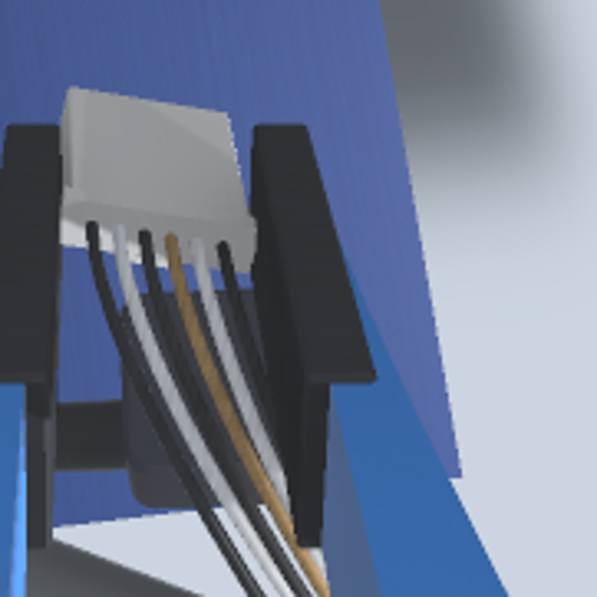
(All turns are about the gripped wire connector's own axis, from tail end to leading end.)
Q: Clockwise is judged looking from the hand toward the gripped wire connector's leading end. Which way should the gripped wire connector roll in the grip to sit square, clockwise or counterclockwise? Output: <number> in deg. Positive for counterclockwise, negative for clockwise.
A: +12
